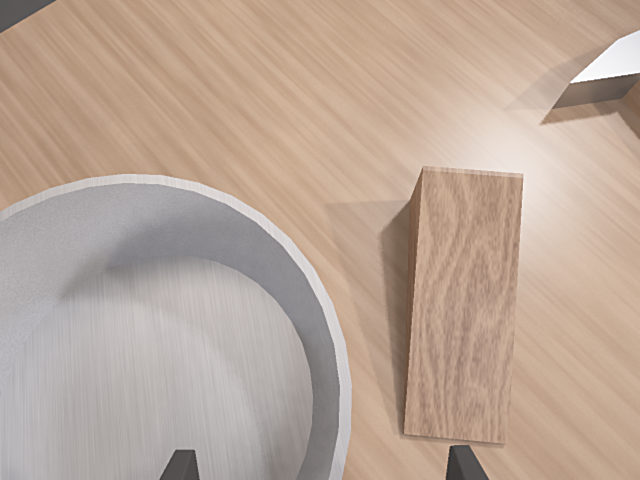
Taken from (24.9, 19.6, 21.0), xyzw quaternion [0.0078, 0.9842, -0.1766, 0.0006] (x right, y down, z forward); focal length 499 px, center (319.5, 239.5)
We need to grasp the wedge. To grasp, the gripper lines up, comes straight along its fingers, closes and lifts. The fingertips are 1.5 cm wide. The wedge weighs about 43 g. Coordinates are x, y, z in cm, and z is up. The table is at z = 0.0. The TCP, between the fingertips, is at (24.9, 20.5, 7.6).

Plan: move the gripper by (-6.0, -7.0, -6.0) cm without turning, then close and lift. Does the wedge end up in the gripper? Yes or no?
Yes

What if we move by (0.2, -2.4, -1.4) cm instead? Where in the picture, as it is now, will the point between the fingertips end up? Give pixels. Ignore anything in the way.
(313, 370)

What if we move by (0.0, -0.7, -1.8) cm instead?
(322, 435)

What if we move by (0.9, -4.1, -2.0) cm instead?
(292, 318)

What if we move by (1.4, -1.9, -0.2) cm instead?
(269, 385)
